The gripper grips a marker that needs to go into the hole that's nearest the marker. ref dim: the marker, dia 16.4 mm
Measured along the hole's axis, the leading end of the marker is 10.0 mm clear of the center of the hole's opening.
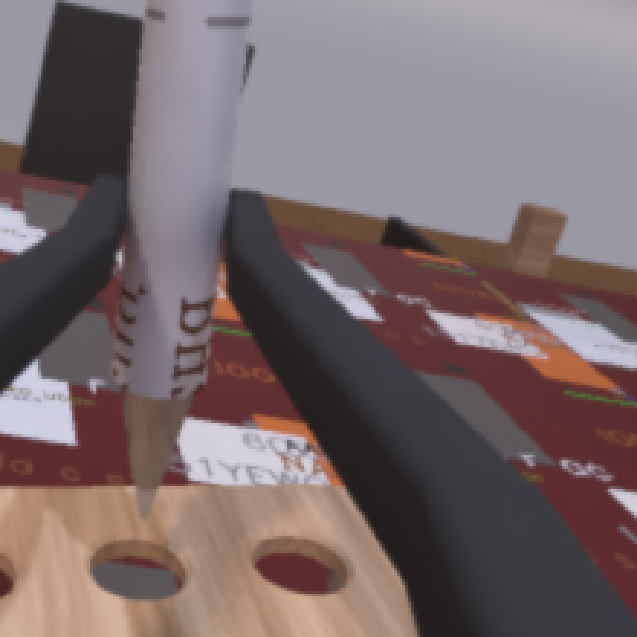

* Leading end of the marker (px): (143, 517)
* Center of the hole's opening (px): (138, 564)
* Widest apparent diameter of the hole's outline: 97 px
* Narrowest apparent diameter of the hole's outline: 61 px
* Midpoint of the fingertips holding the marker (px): (176, 209)
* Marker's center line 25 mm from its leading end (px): (156, 394)
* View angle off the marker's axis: 56°
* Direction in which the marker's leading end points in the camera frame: [-0.08, 0.95, 0.30]
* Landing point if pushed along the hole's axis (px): (138, 564)
